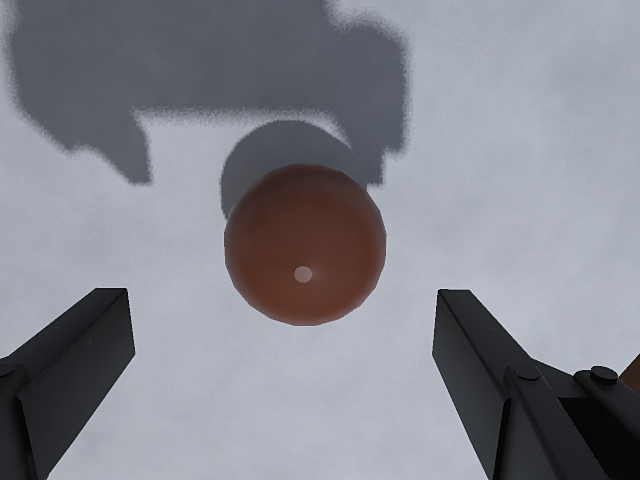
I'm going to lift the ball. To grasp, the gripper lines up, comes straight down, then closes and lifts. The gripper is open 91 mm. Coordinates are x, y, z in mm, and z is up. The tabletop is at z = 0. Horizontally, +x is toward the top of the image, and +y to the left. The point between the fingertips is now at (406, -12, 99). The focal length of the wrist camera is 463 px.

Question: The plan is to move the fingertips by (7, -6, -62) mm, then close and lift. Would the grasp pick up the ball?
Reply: Yes
